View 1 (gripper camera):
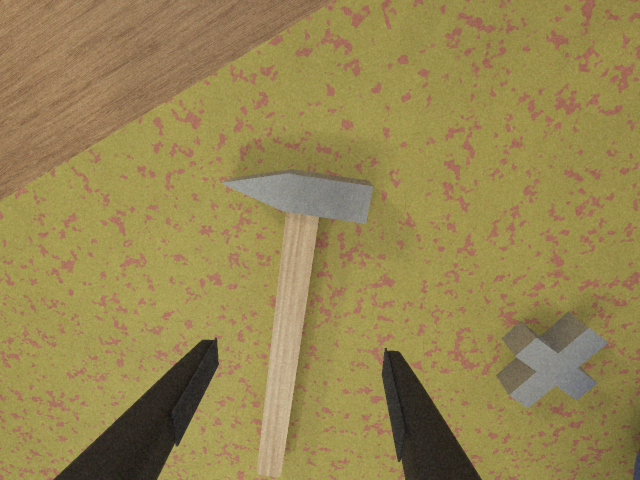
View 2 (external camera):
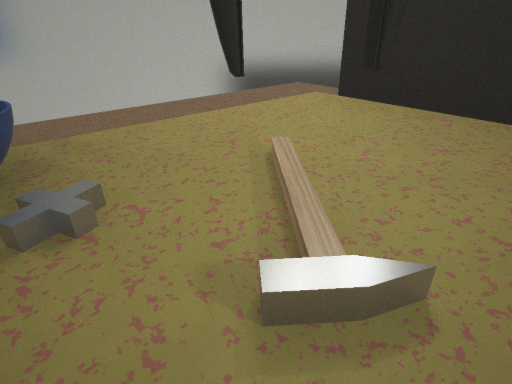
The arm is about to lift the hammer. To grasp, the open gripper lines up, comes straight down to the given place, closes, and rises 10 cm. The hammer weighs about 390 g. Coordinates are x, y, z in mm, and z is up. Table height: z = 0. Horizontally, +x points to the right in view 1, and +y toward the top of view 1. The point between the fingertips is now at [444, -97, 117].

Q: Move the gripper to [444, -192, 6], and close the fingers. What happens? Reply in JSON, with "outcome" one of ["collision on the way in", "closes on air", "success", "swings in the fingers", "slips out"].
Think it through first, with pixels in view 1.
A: Open fingertips: [274, 364] and [357, 370]
Their height above the table: 6 mm
Way in: a finger hits the hammer at [271, 368].
Answer: {"outcome": "collision on the way in"}
